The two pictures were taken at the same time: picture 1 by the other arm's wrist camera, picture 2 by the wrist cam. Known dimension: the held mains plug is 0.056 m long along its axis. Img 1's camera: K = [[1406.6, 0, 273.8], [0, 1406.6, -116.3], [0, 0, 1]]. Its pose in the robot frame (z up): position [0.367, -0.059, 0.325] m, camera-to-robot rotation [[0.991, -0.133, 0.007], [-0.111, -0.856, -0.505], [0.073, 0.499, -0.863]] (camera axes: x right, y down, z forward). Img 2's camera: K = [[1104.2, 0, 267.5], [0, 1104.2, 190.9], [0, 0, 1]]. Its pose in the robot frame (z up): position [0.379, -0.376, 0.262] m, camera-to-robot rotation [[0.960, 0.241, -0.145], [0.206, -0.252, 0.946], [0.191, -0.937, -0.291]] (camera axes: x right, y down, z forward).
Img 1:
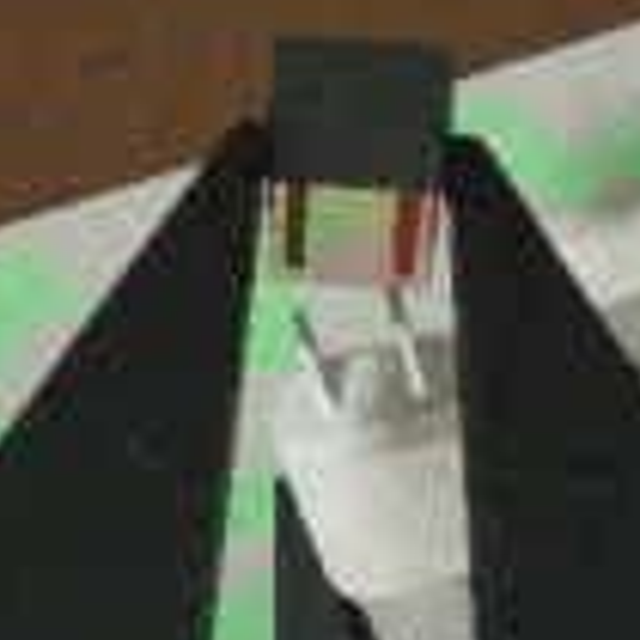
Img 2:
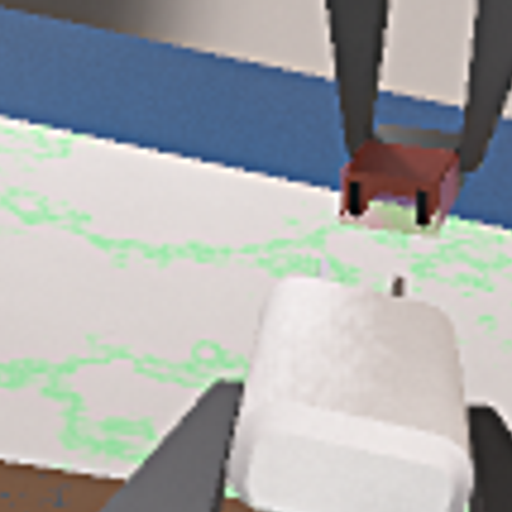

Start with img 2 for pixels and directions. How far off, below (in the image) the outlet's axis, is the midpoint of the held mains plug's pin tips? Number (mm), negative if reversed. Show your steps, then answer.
Leading end at [358, 283], outlet at [388, 203]
Gap along the axis ≈ 21.8 mm
Pushed straight in, it lands at [389, 233]
Its miss has a component of 29.3 px down in the image
Scale that way ≈ 4.95 px/mm
Offset = 29.3 / 4.95 = 5.9 mm
Answer: +5.9

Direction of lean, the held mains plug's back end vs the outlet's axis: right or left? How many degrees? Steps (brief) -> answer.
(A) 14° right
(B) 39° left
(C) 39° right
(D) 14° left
Leading end at [358, 283]
50 mm back along its center line: [350, 456]
If it were straight, that would be at [254, 448]
The difference has a component of 94.0 px right
At about 7.56 px/mm, that's 94.0 / 7.56 = 12.4 mm
Its back end leans asin(12.4 / 50) = 14° that way, so its leading end points left
Answer: A

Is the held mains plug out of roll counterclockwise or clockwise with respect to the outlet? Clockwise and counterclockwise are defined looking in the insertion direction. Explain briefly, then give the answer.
Across its leading end, its midline runs from [317, 274] to [399, 292]
Matched to the outlet, that would run from [316, 281] to [400, 285]
So it's rolled about 11° clockwise
Answer: clockwise

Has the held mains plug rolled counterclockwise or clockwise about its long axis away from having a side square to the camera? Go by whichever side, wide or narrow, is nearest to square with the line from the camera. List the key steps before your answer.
Across its leading end, its midline runs from [317, 274] to [399, 292]
Square to the camera, that would run from [316, 281] to [400, 285]
So it's rolled about 11° clockwise
Answer: clockwise

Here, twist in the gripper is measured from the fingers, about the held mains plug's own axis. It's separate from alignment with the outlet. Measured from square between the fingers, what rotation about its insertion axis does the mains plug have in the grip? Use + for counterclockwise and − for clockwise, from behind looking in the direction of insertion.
-8°

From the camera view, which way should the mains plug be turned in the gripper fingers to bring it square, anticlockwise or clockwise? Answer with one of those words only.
anticlockwise
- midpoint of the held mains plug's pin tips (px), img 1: [347, 316]
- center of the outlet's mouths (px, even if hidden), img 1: [349, 248]
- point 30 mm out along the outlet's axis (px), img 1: [338, 392]
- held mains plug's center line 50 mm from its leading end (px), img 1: [414, 517]
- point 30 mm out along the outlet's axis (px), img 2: [342, 271]
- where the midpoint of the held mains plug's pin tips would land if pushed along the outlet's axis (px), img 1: [356, 208]

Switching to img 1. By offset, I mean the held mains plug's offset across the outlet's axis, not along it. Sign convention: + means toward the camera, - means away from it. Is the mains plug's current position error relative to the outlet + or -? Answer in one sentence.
The error is -.
